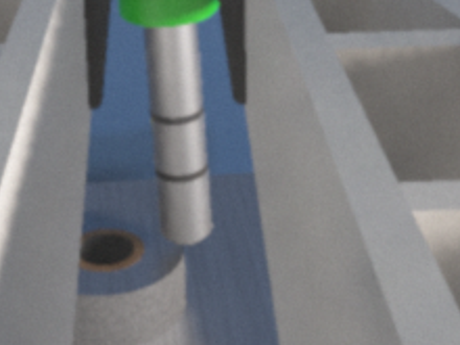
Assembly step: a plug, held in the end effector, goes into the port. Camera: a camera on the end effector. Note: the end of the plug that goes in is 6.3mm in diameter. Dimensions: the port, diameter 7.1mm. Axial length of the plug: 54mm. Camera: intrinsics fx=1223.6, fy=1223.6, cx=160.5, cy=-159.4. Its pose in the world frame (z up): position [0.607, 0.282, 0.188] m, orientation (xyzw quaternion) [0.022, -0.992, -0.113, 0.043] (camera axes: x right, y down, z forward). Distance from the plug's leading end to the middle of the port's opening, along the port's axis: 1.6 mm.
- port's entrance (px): [105, 249]
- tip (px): [186, 234]
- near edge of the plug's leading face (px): [187, 245]
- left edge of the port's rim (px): [76, 251]
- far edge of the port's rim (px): [106, 234]
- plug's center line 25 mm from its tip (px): [171, 46]
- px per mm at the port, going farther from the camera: 4.5
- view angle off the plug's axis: 57°
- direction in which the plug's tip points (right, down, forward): [0.08, 0.96, 0.26]
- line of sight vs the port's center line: 58°
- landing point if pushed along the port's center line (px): [186, 246]

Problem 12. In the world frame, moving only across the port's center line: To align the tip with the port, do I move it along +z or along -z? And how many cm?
-z, 0.1 cm

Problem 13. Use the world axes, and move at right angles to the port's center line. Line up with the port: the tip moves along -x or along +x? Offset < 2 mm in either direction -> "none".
+x

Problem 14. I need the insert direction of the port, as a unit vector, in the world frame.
[-0.09, 1.00, 0.00]

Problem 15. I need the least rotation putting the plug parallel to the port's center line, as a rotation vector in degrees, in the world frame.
[1, 0, -3]

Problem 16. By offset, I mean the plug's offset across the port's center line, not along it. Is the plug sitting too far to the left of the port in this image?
No

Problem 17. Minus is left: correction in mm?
-10 mm

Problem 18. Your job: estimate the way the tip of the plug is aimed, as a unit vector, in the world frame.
[-0.13, 0.99, -0.03]

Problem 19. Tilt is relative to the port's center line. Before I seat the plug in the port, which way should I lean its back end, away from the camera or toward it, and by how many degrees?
Away from the camera, by 2 degrees.

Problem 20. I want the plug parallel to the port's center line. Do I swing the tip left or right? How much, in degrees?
left, 3°

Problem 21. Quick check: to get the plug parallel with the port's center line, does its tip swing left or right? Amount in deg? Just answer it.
left, 3°
